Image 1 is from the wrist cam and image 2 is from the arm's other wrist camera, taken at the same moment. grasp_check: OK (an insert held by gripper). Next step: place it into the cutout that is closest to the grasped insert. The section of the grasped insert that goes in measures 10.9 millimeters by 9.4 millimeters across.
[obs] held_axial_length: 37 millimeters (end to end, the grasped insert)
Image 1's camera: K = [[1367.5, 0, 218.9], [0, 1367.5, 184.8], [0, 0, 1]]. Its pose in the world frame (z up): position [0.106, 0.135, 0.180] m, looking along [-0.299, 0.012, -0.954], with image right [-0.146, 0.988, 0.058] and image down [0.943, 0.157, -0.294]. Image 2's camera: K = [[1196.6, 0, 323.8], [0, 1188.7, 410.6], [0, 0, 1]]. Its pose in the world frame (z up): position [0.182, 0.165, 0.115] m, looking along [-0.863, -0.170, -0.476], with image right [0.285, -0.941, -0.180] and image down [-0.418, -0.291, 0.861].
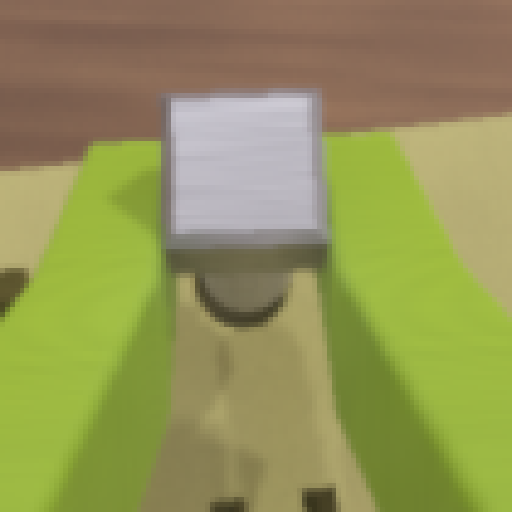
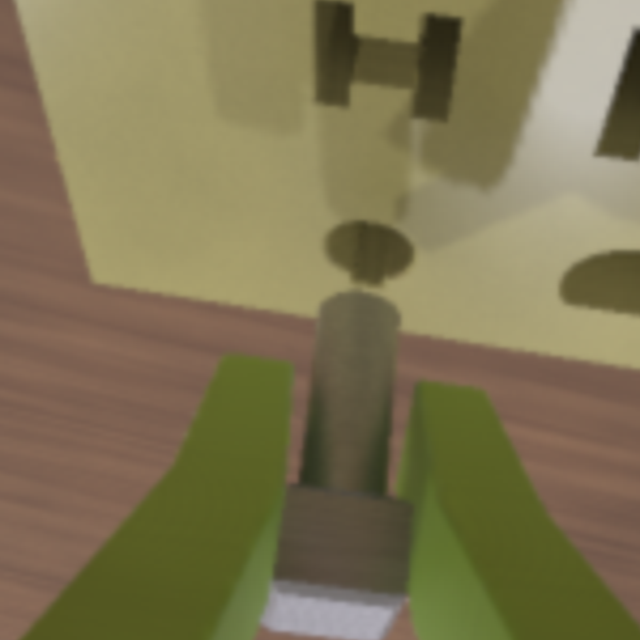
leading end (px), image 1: (246, 268)
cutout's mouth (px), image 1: (242, 281)
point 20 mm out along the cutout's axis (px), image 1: (257, 234)
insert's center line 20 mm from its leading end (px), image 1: (244, 217)
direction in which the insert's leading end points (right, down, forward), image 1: [0.03, 0.29, 0.96]
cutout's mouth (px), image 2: (369, 252)
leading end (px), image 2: (359, 313)
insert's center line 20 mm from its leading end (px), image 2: (344, 470)
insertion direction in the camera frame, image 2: [0.18, -0.86, 0.48]
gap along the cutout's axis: 9.3 mm
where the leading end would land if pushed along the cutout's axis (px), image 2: (372, 248)
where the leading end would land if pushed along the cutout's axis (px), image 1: (240, 287)

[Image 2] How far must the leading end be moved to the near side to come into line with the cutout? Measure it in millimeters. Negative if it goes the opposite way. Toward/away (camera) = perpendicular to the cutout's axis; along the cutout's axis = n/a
-0.8

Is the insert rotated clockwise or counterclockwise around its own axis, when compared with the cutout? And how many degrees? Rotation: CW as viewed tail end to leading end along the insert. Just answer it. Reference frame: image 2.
6° clockwise

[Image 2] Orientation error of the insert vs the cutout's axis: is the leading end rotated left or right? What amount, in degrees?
5° left

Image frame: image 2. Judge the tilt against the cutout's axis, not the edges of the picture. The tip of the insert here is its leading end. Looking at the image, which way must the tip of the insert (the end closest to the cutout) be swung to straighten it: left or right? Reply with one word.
right

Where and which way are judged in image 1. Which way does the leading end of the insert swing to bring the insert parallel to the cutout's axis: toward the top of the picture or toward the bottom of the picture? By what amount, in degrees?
0°

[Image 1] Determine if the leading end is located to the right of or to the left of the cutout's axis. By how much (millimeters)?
0.2 mm left
